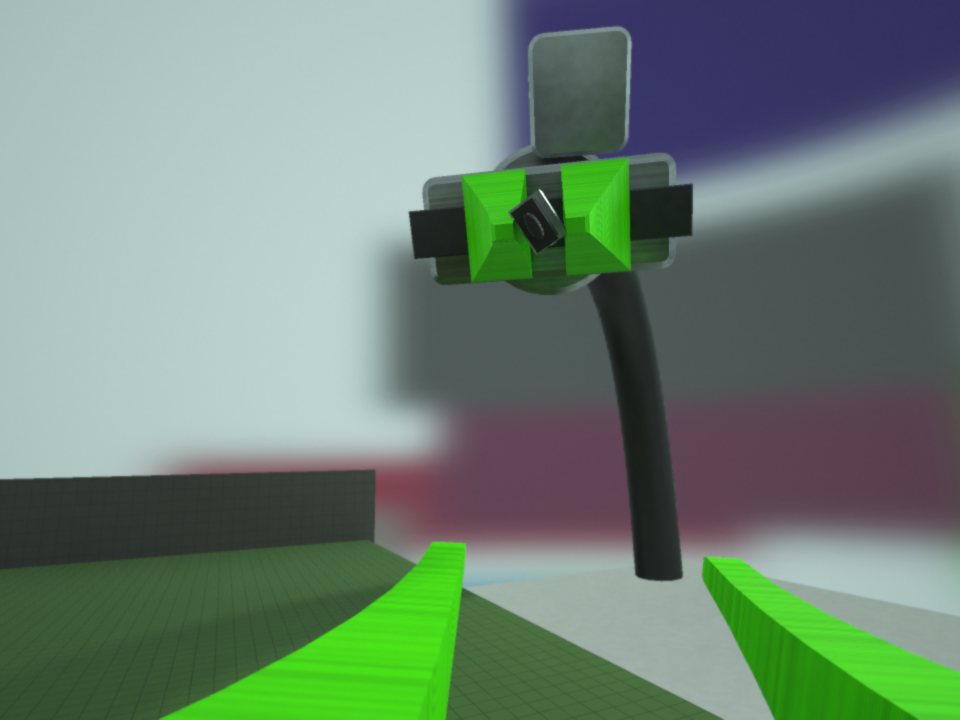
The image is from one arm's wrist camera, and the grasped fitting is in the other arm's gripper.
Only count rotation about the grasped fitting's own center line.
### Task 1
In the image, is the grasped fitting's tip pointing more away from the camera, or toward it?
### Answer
toward
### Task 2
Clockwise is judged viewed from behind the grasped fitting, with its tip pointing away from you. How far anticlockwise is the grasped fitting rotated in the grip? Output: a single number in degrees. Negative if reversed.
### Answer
-30.2
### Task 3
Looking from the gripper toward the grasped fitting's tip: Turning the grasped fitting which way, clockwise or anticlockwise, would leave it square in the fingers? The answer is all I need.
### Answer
anticlockwise
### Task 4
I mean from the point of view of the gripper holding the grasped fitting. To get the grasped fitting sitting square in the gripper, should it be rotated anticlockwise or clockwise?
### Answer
anticlockwise
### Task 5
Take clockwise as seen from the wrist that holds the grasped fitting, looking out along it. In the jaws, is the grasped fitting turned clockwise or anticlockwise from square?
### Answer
clockwise
